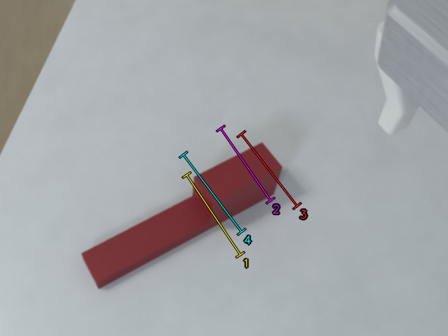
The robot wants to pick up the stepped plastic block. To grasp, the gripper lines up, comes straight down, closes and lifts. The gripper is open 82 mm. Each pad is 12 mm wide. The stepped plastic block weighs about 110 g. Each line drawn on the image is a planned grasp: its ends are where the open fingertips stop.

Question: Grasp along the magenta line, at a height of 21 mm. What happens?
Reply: It's held firmly, and lifts cleanly.
